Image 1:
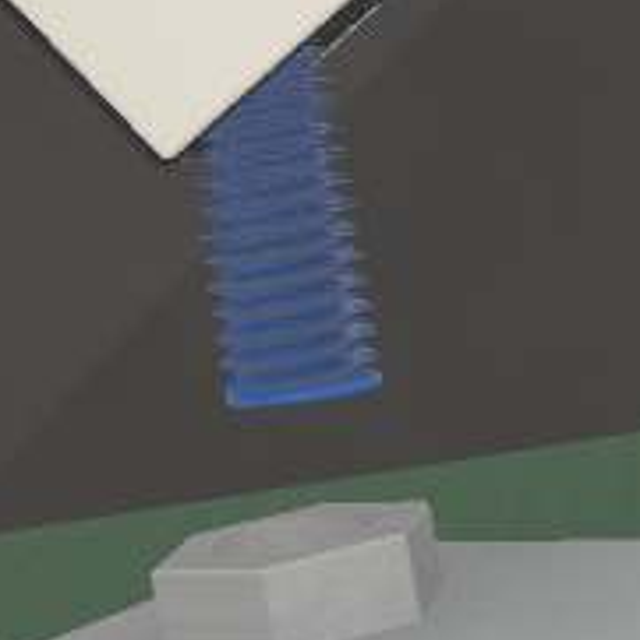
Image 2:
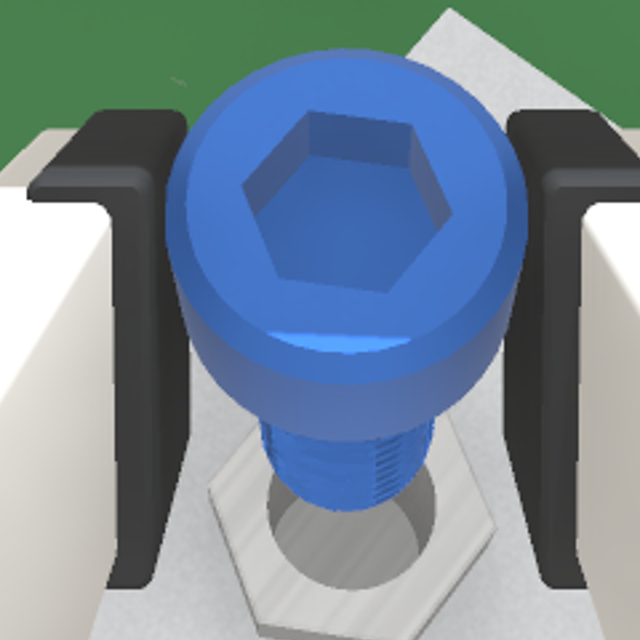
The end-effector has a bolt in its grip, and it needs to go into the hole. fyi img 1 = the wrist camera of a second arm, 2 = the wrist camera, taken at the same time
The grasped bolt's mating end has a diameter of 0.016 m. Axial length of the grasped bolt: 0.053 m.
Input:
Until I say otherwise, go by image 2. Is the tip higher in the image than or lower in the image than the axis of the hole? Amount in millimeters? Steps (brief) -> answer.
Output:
Tip at (346, 430), hole at (351, 503)
Gap along the axis ≈ 13.9 mm
Pushed straight in, it lands at (342, 466)
Its miss has a component of 37.4 px up in the image
Scale that way ≈ 10.04 px/mm
Offset = 37.4 / 10.04 = 3.7 mm
Answer: 3.7 mm higher

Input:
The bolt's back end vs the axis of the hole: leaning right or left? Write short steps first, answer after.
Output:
Tip at (346, 430)
50 mm back along its center line: (346, 219)
If it were straight, that would be at (366, 243)
The difference has a component of 19.6 px left
At about 14.58 px/mm, that's 19.6 / 14.58 = 1.3 mm
Its back end leans asin(1.3 / 50) = 1° that way, so its tip points right
Answer: Left

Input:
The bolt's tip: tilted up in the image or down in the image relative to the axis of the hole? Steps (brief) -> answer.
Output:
Tip at (346, 430)
50 mm back along its center line: (346, 219)
If it were straight, that would be at (366, 243)
The difference has a component of 24.7 px up in the image
At about 13.7 px/mm, that's 24.7 / 13.7 = 1.8 mm
Its back end leans asin(1.8 / 50) = 2° that way, so its tip points down in the image
Answer: Down

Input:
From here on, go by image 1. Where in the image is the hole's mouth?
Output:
(293, 534)

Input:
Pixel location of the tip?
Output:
(305, 393)

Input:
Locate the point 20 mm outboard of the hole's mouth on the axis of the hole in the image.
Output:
(255, 341)

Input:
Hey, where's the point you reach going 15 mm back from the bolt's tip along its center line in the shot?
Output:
(282, 246)

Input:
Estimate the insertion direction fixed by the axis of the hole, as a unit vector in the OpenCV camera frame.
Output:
[0.14, 0.97, 0.19]

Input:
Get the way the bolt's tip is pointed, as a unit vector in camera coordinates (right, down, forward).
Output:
[0.11, 0.98, 0.16]

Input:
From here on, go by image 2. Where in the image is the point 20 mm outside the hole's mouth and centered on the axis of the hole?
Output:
(358, 454)

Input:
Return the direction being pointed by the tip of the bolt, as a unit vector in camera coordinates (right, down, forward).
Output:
[0.00, 0.46, 0.89]

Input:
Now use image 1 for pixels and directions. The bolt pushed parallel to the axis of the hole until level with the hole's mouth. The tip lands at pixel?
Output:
(331, 526)
